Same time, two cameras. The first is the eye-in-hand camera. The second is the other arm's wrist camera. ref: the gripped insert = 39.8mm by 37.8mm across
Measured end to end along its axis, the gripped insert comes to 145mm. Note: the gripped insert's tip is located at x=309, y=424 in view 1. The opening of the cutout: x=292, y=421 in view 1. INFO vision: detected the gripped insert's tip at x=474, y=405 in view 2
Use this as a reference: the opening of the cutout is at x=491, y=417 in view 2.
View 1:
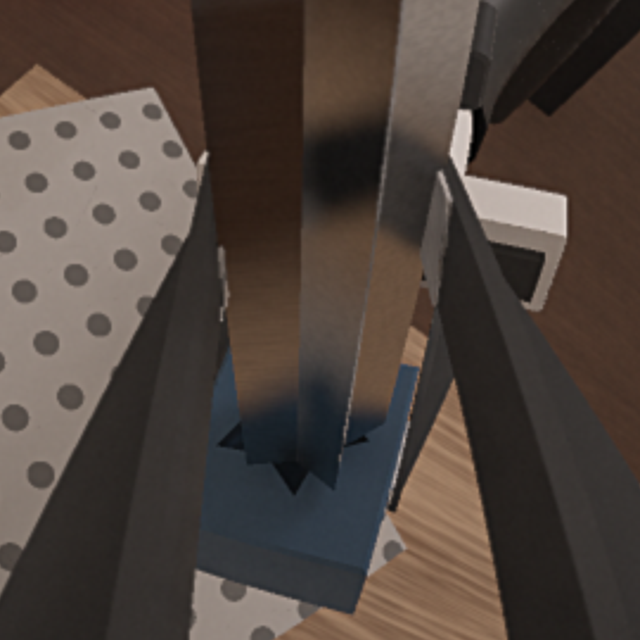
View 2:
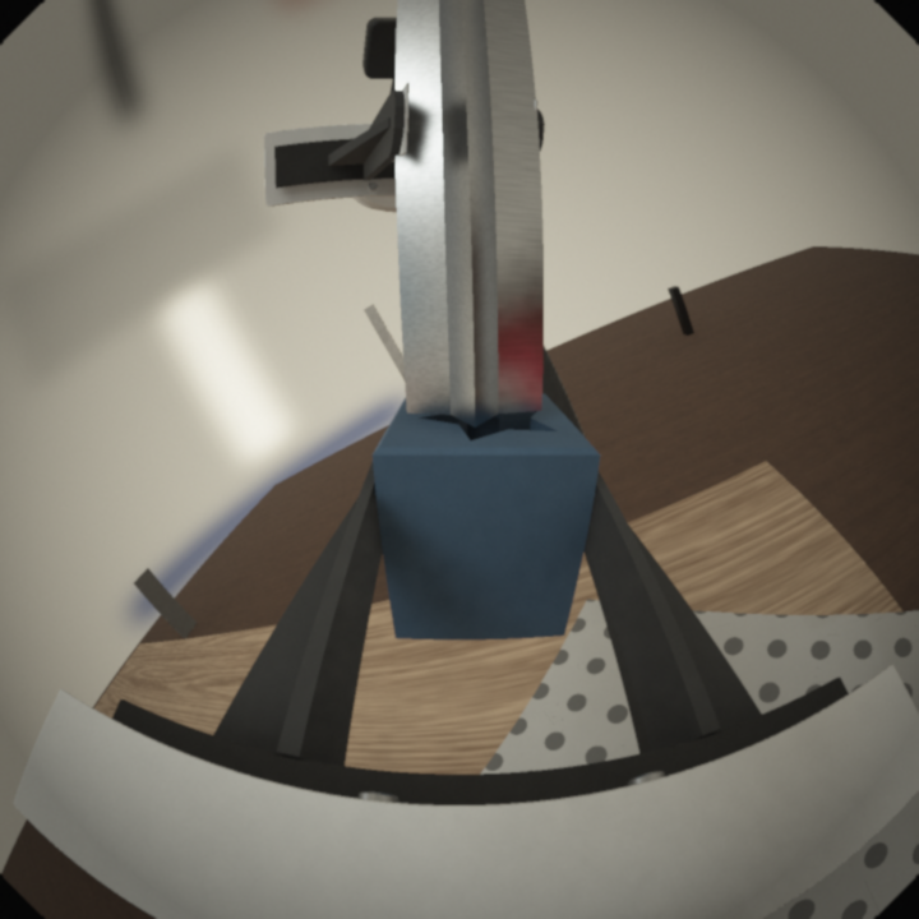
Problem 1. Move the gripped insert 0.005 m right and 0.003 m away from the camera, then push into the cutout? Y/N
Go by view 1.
No. That move goes the wrong way. Roll the gripped insert 17 deg clockwise, as seen from its rear end. Shift the gripped insert 0.005 m left and 0.003 m away from the camera. Then guide it straight in.

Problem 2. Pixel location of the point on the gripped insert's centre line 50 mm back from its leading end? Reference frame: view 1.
x=314, y=327

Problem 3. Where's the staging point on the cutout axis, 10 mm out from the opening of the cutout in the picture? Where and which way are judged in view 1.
x=291, y=406

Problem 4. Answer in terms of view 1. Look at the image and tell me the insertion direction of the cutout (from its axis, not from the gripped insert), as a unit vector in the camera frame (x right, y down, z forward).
[0.05, 0.66, 0.75]

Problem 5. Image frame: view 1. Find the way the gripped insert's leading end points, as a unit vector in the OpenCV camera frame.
[0.02, 0.67, 0.75]

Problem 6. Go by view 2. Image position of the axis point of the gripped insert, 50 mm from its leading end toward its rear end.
x=470, y=241

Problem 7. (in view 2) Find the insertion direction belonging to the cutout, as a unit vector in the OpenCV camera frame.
[0.00, 0.92, 0.38]

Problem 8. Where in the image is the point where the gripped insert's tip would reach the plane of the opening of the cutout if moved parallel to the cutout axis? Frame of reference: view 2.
x=473, y=416

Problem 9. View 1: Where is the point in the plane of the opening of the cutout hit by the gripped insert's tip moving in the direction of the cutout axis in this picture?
x=309, y=429
